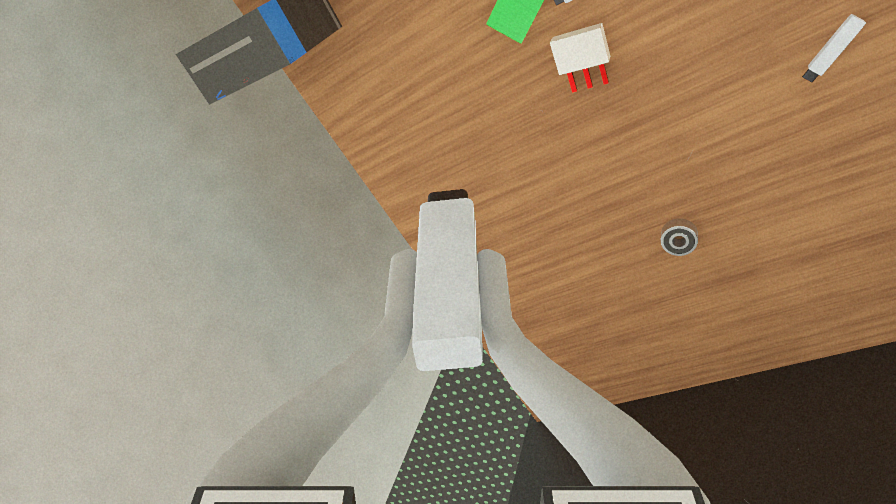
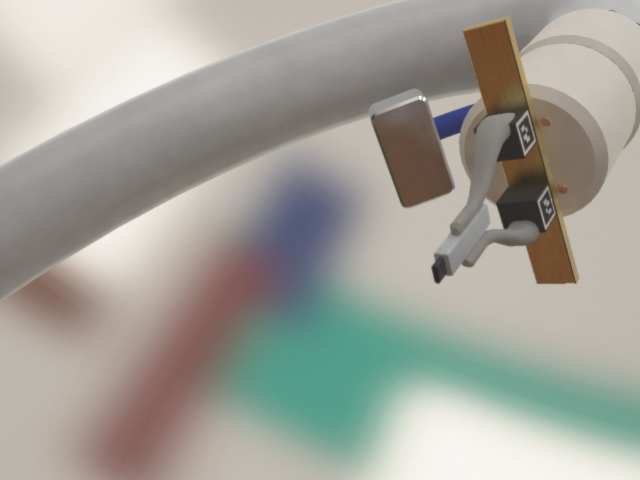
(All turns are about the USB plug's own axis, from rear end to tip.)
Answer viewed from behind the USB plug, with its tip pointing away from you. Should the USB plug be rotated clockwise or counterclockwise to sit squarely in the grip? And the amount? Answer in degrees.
clockwise, 7°
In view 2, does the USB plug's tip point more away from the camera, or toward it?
toward
